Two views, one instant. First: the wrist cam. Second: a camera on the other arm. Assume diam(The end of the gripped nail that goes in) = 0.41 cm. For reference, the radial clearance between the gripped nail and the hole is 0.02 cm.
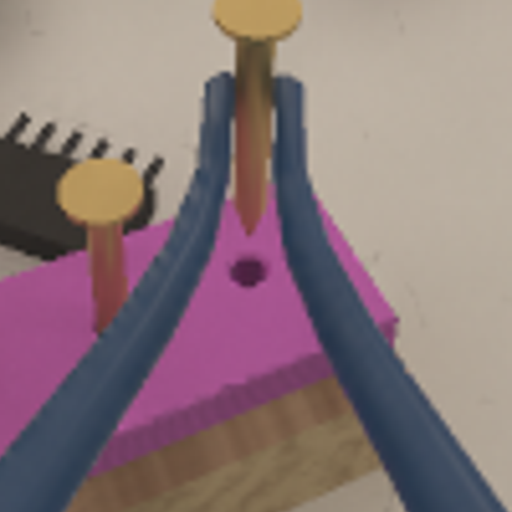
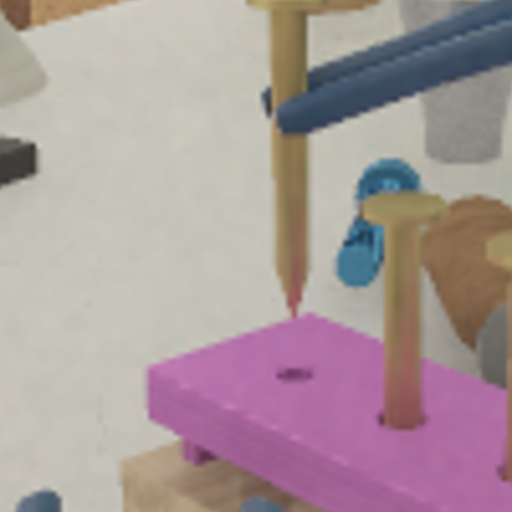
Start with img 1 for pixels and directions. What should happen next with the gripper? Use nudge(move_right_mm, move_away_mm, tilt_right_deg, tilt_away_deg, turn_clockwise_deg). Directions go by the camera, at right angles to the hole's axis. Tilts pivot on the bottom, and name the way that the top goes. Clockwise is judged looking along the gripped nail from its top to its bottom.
nudge(0.0, 0.0, 0, 0, 0)
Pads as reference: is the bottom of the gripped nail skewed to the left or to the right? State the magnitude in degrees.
0°
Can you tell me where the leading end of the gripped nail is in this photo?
[249, 235]
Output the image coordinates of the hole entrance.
[248, 269]
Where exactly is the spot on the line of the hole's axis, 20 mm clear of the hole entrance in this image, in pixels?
[251, 164]
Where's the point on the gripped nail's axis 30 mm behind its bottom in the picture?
[255, 59]
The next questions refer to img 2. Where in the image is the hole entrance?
[294, 371]
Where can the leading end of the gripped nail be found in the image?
[293, 316]
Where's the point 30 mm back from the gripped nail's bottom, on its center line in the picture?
[288, 60]
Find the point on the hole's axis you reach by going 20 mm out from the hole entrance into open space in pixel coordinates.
[291, 208]
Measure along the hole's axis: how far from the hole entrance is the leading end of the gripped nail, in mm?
6.9 mm
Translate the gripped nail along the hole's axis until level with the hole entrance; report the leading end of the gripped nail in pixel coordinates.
[294, 371]
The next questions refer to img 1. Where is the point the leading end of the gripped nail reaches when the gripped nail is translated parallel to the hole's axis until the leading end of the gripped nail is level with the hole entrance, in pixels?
[248, 269]
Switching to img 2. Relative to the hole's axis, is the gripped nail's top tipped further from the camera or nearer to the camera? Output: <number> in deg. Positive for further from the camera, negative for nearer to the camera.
0
